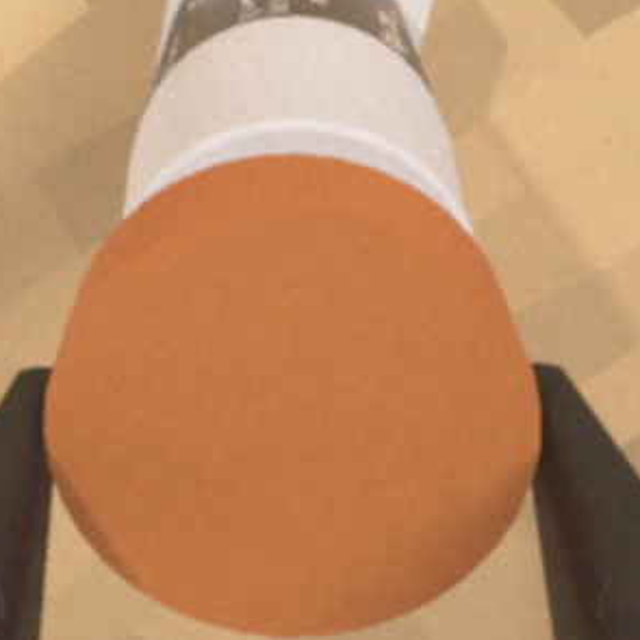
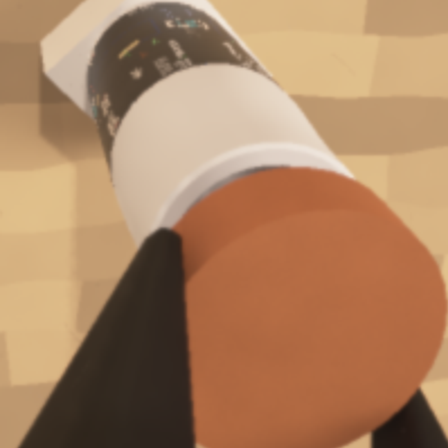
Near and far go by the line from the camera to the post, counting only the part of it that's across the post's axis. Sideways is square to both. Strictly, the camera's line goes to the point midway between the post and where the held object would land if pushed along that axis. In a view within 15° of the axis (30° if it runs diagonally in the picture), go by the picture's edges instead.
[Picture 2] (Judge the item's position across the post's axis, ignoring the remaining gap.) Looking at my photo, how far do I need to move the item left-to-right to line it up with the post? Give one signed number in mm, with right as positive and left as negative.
+1.1 mm
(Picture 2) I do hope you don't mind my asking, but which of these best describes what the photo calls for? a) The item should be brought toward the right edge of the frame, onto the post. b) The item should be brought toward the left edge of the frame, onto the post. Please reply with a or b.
a
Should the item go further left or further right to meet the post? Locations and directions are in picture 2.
right
